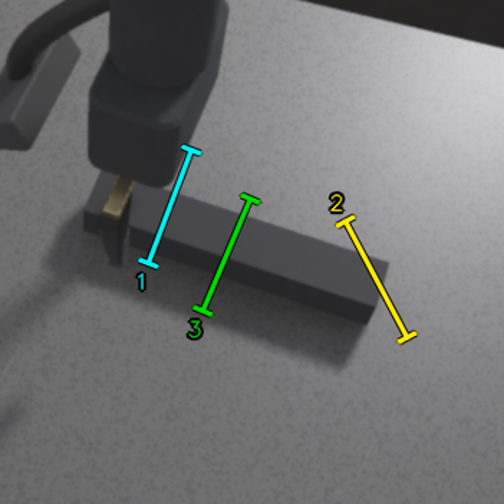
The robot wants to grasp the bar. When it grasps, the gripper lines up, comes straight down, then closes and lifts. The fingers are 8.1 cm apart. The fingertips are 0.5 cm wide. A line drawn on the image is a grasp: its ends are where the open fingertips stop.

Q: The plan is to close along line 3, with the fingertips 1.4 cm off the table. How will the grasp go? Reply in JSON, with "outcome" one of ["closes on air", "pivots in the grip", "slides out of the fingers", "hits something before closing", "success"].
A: {"outcome": "success"}
